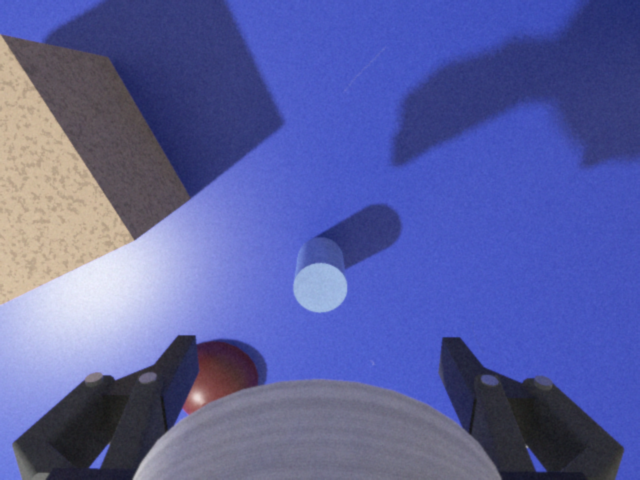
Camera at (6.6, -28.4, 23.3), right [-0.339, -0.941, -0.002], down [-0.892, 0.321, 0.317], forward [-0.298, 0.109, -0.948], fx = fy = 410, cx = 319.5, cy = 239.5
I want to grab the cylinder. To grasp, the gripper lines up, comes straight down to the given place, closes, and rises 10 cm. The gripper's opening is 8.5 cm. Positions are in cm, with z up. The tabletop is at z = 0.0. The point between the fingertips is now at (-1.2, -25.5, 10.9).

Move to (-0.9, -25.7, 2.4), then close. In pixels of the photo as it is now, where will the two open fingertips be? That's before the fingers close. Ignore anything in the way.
(242, 256) and (398, 258)

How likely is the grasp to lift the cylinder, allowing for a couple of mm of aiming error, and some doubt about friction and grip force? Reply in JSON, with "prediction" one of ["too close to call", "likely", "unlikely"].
{"prediction": "likely"}

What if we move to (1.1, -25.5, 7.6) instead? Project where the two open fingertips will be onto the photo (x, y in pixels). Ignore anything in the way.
(196, 262) and (404, 263)

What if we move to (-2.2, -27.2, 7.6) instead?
(265, 316) and (462, 317)

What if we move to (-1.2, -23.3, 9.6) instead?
(154, 351) and (375, 352)

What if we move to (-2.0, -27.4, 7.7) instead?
(266, 311) and (465, 313)

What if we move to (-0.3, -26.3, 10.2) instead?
(212, 316) and (449, 317)

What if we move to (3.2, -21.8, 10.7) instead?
(40, 275) and (295, 277)
